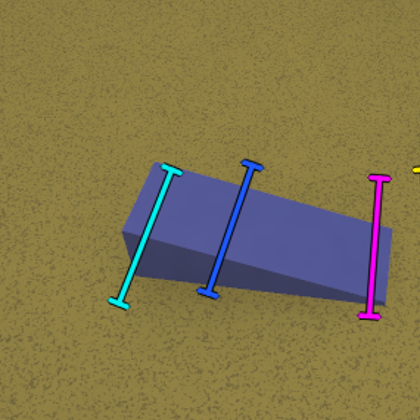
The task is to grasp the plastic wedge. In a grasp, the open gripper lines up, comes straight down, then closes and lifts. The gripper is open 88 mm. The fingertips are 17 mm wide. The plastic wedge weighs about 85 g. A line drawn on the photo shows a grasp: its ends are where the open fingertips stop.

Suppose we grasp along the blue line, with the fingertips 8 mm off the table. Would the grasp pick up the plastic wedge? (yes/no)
yes
